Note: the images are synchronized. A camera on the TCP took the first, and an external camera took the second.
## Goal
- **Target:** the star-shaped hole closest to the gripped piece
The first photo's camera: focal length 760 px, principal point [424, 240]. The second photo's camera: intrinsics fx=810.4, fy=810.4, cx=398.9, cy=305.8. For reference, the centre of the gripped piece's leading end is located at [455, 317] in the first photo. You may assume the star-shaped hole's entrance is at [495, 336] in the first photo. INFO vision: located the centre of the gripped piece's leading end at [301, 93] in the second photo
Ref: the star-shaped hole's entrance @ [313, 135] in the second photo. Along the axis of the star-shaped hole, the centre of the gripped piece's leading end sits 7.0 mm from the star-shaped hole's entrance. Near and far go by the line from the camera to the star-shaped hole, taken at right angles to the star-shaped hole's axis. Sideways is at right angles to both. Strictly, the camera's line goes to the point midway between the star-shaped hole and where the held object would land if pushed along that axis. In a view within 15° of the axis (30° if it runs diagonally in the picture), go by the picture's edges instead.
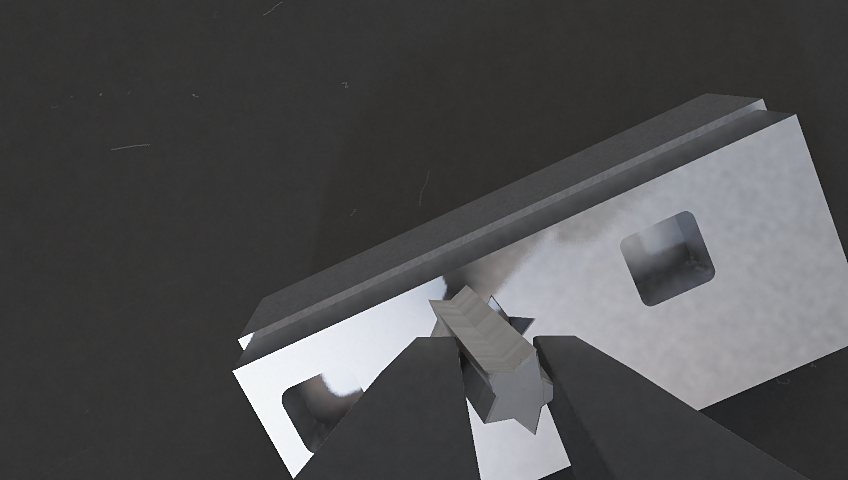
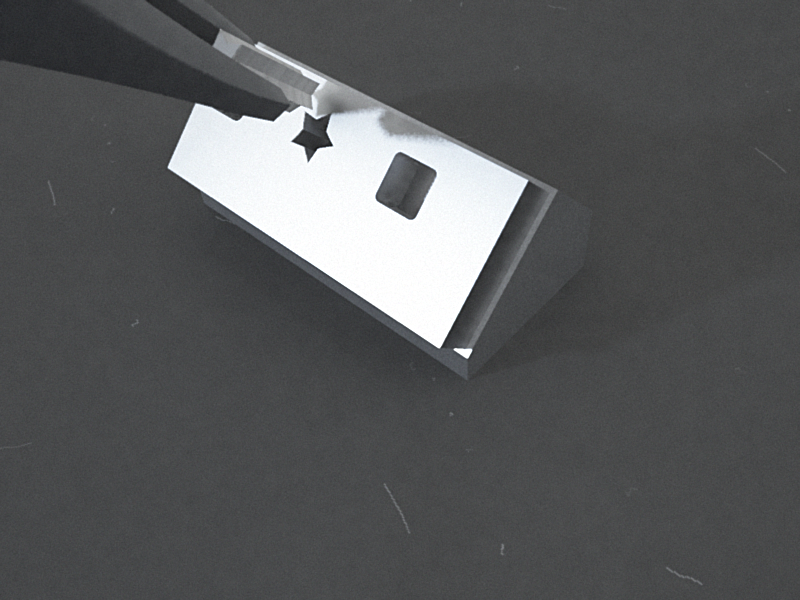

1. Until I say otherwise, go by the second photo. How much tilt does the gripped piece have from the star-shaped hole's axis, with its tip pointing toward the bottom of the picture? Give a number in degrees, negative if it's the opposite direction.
-1.2
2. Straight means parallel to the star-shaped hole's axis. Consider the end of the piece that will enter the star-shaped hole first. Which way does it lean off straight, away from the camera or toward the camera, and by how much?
Away from the camera, 9.7°
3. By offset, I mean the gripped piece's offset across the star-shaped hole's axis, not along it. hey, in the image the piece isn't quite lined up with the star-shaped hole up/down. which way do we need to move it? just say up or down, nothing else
down
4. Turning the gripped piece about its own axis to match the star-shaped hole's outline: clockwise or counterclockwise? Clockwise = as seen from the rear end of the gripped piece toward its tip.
Counterclockwise
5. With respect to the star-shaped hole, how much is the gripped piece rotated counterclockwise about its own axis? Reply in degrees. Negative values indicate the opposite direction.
-24.5
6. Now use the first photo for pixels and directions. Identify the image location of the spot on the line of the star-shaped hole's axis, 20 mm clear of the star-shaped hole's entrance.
[508, 373]
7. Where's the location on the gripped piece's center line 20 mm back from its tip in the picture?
[481, 347]
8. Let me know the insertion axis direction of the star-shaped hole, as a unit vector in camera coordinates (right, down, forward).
[-0.03, -0.23, 0.97]
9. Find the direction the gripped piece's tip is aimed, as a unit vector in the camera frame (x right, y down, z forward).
[-0.19, -0.16, 0.97]
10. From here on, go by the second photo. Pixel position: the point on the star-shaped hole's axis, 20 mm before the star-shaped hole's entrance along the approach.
[272, 117]
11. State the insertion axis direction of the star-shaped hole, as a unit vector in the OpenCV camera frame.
[0.51, 0.08, 0.86]
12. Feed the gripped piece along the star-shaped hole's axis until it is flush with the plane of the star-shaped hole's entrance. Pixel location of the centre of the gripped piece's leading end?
[315, 100]
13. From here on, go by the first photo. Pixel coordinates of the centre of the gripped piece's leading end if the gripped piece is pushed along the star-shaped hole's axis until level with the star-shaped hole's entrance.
[453, 306]
